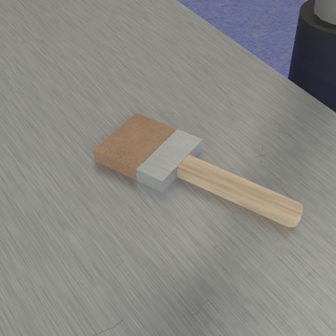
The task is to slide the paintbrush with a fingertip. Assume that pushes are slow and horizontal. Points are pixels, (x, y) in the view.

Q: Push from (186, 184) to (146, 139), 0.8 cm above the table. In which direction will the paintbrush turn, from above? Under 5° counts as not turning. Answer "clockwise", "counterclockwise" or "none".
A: clockwise
